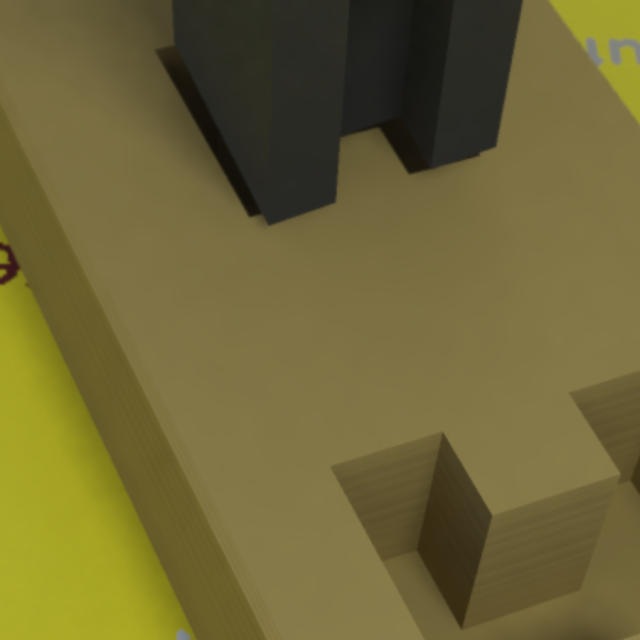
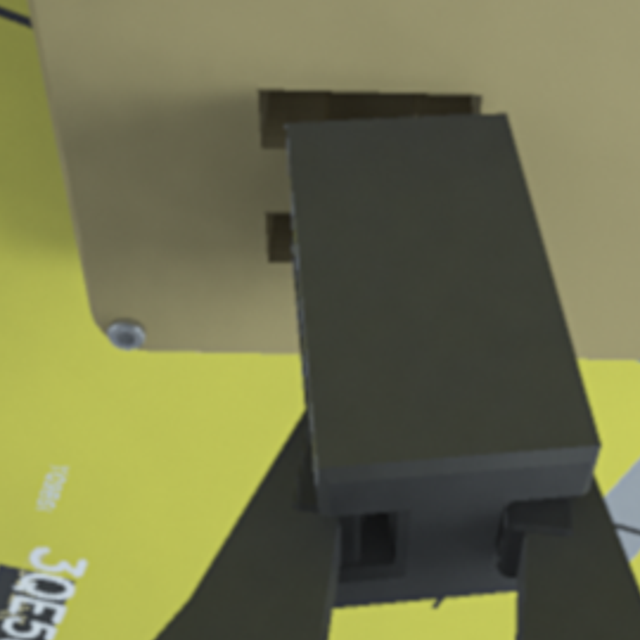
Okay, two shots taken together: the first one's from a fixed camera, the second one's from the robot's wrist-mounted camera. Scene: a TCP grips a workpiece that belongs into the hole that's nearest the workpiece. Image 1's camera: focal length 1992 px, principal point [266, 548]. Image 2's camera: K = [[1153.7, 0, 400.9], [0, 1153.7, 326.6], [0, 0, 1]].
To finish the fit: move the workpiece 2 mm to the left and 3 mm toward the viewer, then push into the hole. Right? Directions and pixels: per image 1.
No. That move goes the wrong way. Tilt the workpiece's back end 2.2° to the right and 8.9° away from the viewer, pivoting on its tip. Move the workpiece 2 mm to the left and 3 mm away from the viewer. Then slide it straight in.

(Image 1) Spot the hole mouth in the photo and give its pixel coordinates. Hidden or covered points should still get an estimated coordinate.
[315, 101]

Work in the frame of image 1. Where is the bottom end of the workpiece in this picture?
[332, 100]

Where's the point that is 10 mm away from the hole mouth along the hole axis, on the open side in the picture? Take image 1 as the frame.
[322, 35]

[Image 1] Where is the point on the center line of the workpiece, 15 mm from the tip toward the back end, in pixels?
[338, 11]

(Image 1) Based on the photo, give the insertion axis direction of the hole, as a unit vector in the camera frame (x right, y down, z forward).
[-0.06, 0.57, 0.82]

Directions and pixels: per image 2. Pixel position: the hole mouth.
[368, 183]

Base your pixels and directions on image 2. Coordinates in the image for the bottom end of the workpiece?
[393, 194]

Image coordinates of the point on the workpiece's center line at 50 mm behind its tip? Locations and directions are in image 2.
[447, 509]

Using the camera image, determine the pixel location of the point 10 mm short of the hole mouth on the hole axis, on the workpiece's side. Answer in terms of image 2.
[367, 228]

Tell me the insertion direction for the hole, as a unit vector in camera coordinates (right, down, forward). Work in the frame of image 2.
[-0.01, -0.68, 0.73]

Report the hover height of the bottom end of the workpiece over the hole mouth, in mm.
3 mm

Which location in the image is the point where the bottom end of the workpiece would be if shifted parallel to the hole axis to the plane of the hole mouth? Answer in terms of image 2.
[392, 181]

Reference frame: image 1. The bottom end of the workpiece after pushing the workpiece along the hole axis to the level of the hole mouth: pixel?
[330, 119]
